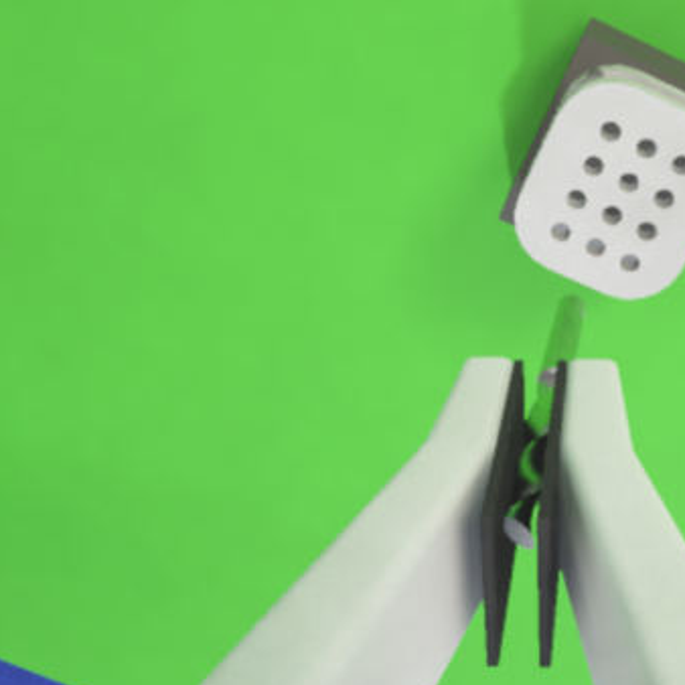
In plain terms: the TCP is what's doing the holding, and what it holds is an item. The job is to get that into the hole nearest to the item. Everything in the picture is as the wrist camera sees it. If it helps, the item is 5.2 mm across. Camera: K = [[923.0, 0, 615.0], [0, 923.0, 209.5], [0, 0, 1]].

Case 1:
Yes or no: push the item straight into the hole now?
Yes. It's lined up and straight, so push it straight in.
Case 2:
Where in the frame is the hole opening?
[593, 166]
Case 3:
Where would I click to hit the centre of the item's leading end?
[571, 306]
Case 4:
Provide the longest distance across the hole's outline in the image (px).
21 px
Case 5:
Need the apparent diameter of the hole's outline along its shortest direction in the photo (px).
19 px
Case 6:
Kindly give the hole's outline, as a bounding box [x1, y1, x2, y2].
[582, 156, 603, 176]
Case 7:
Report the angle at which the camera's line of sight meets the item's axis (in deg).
25.1°
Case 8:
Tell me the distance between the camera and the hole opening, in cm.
24.5 cm
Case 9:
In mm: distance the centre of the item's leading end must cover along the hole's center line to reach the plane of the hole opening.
82.9 mm
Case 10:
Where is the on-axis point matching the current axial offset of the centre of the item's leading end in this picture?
[571, 306]
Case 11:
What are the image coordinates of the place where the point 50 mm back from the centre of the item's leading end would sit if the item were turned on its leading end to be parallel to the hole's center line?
[545, 478]
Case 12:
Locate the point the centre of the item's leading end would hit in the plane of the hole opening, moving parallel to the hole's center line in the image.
[593, 166]
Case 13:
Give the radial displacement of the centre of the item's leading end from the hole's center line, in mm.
0.1 mm
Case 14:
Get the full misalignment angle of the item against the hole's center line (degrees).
2.6°
